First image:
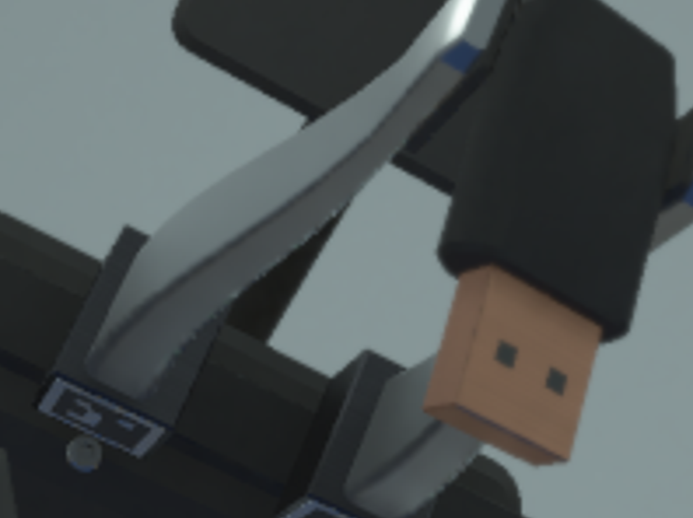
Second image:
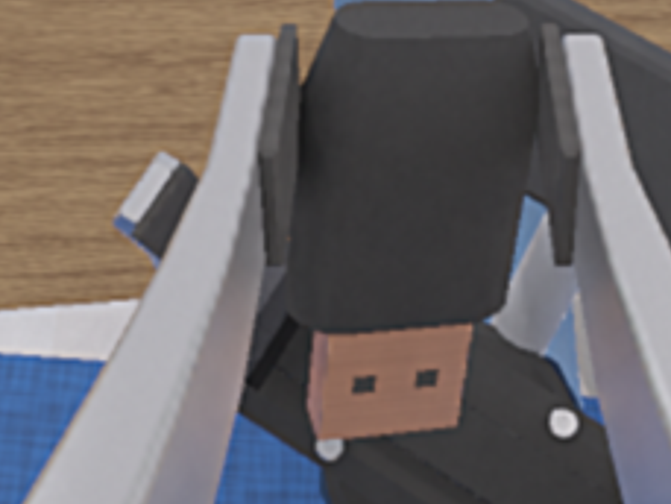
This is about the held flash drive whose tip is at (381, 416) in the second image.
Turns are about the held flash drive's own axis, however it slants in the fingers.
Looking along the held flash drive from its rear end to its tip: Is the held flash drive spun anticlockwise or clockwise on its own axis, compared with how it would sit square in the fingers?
anticlockwise

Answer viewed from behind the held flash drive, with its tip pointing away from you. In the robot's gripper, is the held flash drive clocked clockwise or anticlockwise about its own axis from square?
anticlockwise
